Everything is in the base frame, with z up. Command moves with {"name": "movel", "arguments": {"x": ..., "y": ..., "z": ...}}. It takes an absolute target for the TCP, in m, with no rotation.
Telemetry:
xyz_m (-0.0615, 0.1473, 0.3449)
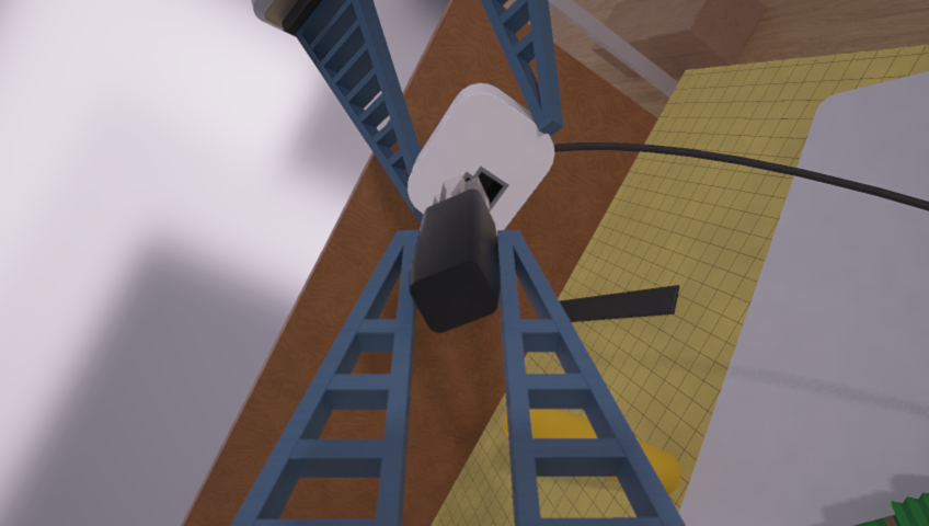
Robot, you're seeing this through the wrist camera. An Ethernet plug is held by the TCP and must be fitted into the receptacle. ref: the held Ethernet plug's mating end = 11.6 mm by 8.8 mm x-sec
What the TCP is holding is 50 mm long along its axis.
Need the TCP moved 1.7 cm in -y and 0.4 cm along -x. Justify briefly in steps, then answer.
Now at (-0.0615, 0.1473, 0.3449)
Move by (-0.0040, -0.0170, 0.0000)
x: -0.0615 - 0.0040 = -0.0655
y: 0.1473 - 0.0170 = 0.1303
z: 0.3449 + 0.0000 = 0.3449
Final answer: {"name": "movel", "arguments": {"x": -0.0655, "y": 0.1303, "z": 0.3449}}
